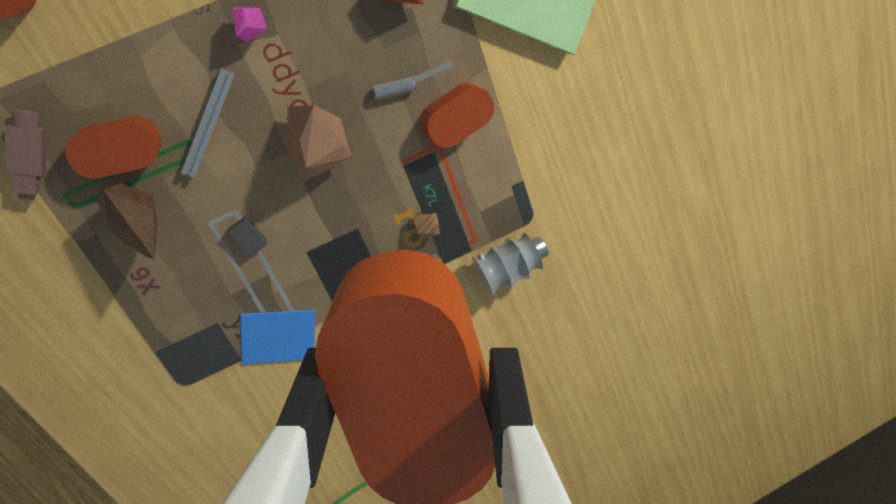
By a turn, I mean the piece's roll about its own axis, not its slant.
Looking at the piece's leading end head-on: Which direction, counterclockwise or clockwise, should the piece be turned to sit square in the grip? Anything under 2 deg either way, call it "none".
Counterclockwise

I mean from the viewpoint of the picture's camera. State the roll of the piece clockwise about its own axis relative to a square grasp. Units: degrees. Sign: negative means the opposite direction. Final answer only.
-15.5

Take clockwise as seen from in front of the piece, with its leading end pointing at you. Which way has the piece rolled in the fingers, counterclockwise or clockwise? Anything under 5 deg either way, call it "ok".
Clockwise

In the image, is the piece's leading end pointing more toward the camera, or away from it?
Away
